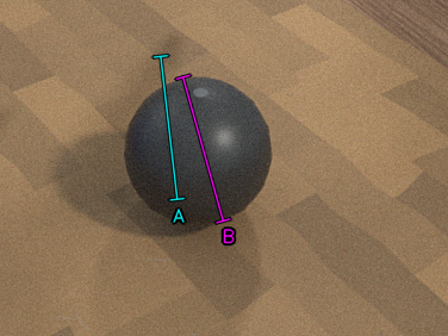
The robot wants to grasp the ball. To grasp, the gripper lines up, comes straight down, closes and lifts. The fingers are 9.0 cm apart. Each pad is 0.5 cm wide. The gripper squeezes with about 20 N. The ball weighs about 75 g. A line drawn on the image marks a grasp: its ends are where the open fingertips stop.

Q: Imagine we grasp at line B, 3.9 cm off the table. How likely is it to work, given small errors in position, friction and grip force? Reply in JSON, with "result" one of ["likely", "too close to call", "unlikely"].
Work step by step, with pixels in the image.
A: Open fingertips: (183, 77) and (223, 220)
Way in: clear.
The fingers overlap it by 2.3 cm from their tips.
Width at the pads: 5.9 cm
Once gripped, the pads press on it about 10° from head-on.
Weight: about 75 g
Center of mass: (198, 151), 0.2 cm horizontally from the middle of where it's gripped
The pads can hold that.
Answer: {"result": "likely"}
